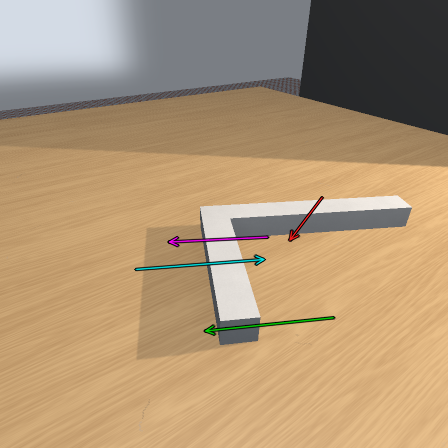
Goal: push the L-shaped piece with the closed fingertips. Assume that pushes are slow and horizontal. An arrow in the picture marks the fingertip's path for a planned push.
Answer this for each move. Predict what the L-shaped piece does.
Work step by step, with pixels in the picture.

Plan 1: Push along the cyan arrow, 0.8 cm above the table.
Center of mass: [280, 233]
Path: [135, 269] to [263, 259]
Looking along the push, its line passes 2.7 cm right of the center of mass.
Pushing on the right turns it counterclockwise.
Answer: It slides, and turns counterclockwise by about 10° (seen from above).
